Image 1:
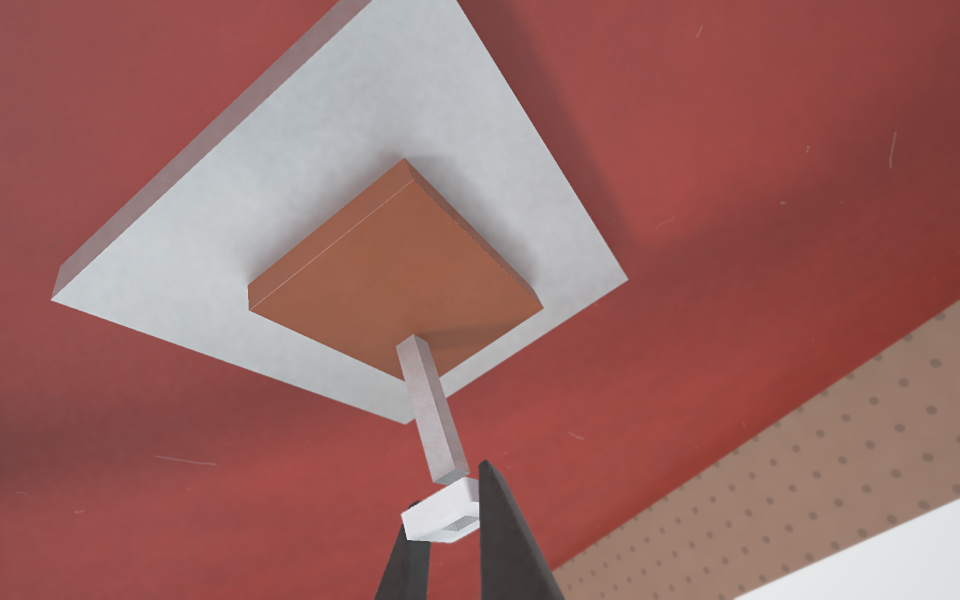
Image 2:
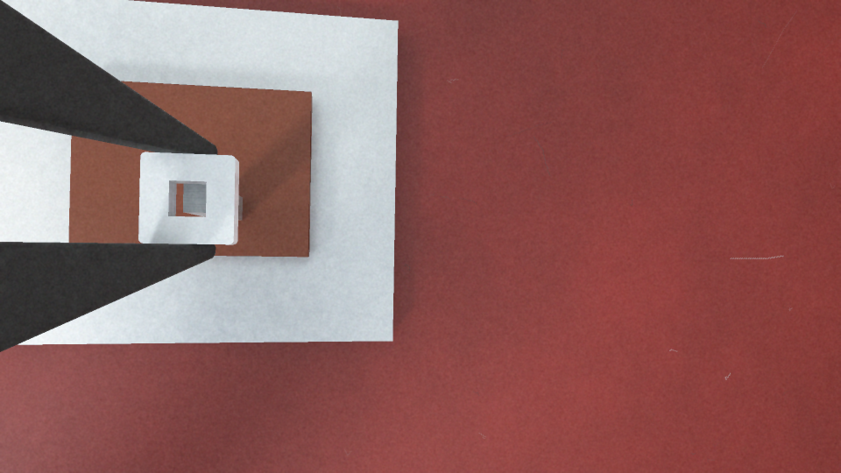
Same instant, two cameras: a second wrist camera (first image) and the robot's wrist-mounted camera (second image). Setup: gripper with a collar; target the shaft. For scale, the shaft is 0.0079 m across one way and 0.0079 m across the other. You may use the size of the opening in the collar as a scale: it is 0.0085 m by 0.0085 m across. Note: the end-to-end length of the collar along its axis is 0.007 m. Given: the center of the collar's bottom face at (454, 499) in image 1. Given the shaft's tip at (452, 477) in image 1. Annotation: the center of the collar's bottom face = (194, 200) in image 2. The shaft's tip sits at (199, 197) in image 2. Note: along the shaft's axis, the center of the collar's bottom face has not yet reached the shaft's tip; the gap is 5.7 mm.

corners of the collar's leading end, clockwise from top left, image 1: (399, 513), (464, 475), (504, 485), (445, 519)
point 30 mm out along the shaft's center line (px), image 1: (486, 591)
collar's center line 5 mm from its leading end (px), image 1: (459, 517)
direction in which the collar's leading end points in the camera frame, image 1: [-0.33, -0.73, 0.60]
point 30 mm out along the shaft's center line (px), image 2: (167, 185)
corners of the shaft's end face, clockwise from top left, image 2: (183, 181), (215, 182), (214, 212), (182, 212)
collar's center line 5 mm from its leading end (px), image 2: (189, 199)
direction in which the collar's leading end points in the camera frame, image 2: [-0.16, 0.01, 0.99]
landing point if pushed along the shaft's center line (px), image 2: (199, 202)
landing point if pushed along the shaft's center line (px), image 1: (448, 479)

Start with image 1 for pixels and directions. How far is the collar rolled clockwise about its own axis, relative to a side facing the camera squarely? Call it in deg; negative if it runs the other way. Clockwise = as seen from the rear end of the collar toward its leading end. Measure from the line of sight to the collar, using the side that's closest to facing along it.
-29

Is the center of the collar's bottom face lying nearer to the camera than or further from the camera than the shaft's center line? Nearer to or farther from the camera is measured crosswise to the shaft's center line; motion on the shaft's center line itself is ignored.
further

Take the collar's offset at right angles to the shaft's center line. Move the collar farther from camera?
No

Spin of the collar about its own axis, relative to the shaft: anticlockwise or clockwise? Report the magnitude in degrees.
0°
